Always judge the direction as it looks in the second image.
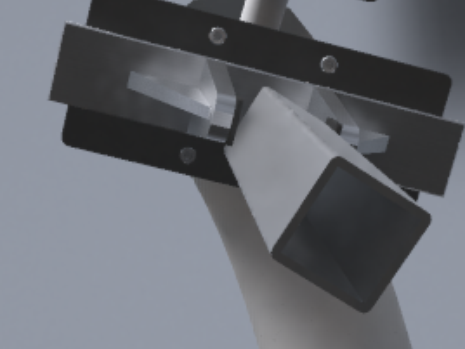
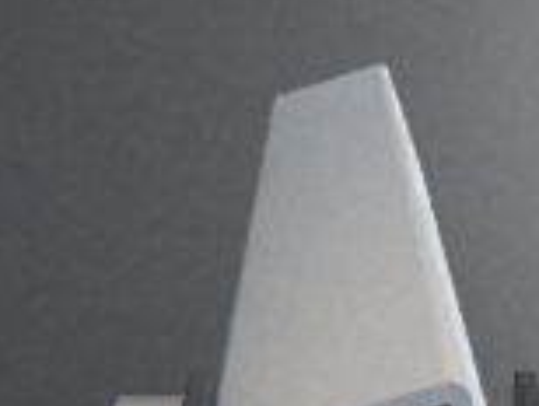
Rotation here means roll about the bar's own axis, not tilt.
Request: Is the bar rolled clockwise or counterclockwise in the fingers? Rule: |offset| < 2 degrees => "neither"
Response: Counterclockwise
